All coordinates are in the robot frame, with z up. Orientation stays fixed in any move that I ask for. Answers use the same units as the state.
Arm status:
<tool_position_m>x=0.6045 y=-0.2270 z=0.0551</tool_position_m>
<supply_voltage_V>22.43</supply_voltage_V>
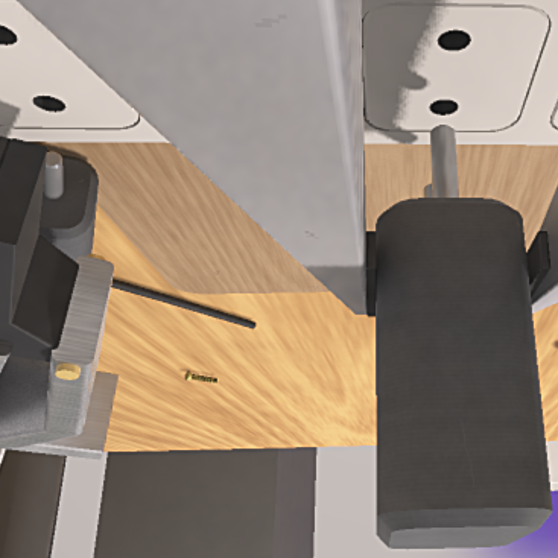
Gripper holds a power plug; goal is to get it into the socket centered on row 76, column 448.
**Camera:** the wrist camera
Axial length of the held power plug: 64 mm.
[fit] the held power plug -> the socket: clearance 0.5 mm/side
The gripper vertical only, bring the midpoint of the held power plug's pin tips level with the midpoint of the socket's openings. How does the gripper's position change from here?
x=0.0000 y=0.0000 z=-0.0075
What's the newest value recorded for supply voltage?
22.43 V
